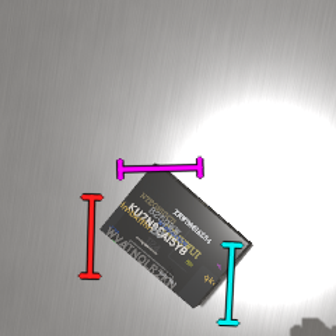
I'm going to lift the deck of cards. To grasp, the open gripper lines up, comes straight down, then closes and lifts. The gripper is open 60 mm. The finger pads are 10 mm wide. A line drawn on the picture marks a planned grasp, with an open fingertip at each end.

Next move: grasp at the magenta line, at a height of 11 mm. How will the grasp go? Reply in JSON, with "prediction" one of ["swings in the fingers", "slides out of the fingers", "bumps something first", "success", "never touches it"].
{"prediction": "slides out of the fingers"}
